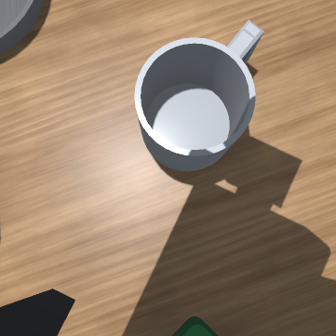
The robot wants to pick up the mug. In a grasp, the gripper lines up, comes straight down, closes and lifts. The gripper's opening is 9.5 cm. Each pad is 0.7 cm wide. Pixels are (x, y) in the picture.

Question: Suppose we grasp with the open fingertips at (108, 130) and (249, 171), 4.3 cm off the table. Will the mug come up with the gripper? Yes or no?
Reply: No
